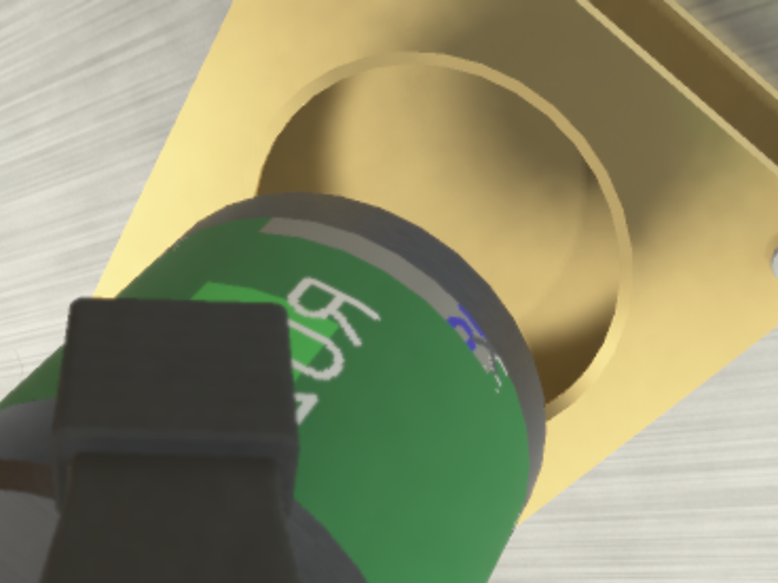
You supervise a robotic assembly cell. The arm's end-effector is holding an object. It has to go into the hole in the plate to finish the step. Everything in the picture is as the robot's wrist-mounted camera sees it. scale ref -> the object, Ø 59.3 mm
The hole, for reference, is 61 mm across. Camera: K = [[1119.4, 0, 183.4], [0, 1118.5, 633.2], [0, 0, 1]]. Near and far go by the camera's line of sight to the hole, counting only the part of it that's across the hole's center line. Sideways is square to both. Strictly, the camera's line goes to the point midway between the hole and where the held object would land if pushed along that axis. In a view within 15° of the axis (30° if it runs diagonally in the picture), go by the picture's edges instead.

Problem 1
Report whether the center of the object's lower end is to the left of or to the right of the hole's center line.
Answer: right

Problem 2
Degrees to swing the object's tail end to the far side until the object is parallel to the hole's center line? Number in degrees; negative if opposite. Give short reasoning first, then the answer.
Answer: If it were straight, the object would be seen about 43° from end-on
It's seen about 40° from end-on
Its tail end leans 43 - 40 = 3° to the near side, so its leading end points to the far side
Final answer: 3

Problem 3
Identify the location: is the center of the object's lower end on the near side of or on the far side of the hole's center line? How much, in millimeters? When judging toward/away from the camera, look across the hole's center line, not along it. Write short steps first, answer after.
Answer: Leading end at (332, 399), hole at (419, 270)
Gap along the axis ≈ 37.9 mm
Pushed straight in, it lands at (438, 266)
Its miss has a component of 14.7 px to the near side
Scale that way ≈ 5.59 px/mm
Offset = 14.7 / 5.59 = 2.6 mm
Final answer: near side, 2.6 mm

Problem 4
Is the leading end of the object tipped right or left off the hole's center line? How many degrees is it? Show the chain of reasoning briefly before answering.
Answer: Leading end at (332, 399)
10 mm back along its center line: (302, 438)
If it were straight, that would be at (299, 440)
The difference has a component of 1.1 px right
At about 7.56 px/mm, that's 1.1 / 7.56 = 0.1 mm
Its tail end leans asin(0.1 / 10) = 1° that way, so its leading end points left
Final answer: left, 1°
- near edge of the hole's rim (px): (541, 116)
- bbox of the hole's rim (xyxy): [250, 67, 617, 432]
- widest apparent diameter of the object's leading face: 405 px
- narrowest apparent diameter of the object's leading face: 322 px
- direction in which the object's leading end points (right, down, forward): [0.48, -0.65, 0.59]
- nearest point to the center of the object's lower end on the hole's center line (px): (312, 401)
